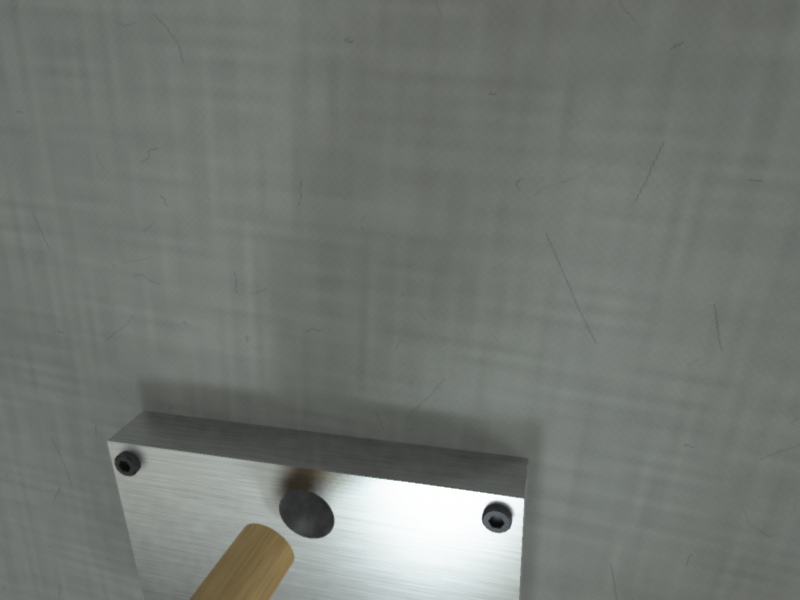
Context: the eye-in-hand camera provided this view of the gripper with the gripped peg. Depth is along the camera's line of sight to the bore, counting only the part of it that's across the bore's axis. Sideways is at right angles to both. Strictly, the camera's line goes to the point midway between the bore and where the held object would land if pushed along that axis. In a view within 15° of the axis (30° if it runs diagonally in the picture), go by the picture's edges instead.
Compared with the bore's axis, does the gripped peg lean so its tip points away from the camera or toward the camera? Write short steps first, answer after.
If it were straight, the gripped peg would be seen about 50° from end-on
It's seen about 61° from end-on
Its rear end leans 61 - 50 = 11° away from the camera, so its tip points toward the camera
So: toward
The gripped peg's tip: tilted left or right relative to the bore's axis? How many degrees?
right, 3 degrees
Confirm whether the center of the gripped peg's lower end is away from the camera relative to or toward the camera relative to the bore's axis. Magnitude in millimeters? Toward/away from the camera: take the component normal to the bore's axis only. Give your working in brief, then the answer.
Tip at [268, 545], bore at [306, 514]
Gap along the axis ≈ 9.9 mm
Pushed straight in, it lands at [286, 516]
Its miss has a component of 12.7 px away from the camera
Scale that way ≈ 3.04 px/mm
Offset = 12.7 / 3.04 = 4.2 mm
So: away, 4.2 mm
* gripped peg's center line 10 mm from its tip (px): [242, 582]
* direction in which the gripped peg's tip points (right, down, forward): [0.38, -0.47, 0.80]
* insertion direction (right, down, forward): [0.25, -0.35, 0.90]
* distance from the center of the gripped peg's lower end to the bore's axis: 5.7 mm
